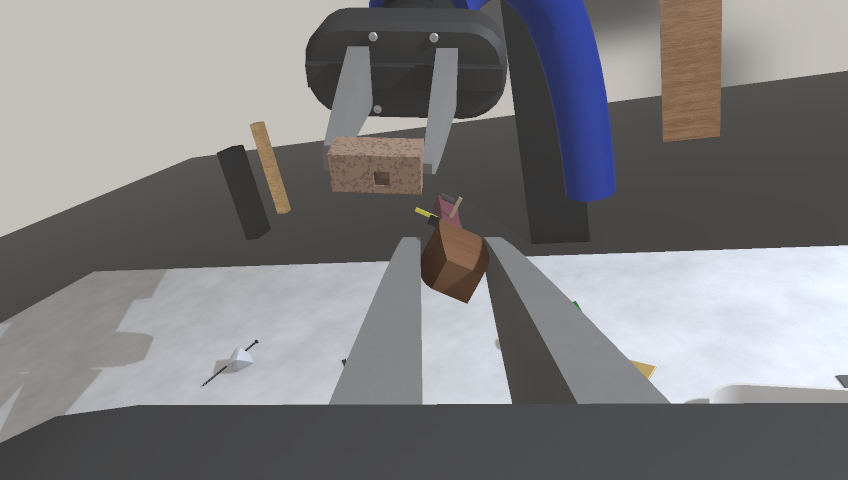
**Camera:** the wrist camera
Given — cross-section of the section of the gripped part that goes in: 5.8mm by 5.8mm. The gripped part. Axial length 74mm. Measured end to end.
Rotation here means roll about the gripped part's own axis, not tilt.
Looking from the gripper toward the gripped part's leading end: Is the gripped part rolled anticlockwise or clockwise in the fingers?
clockwise

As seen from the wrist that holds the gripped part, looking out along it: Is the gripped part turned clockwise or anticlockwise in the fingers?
clockwise

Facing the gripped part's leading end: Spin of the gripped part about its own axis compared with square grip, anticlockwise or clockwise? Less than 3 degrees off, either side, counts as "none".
anticlockwise
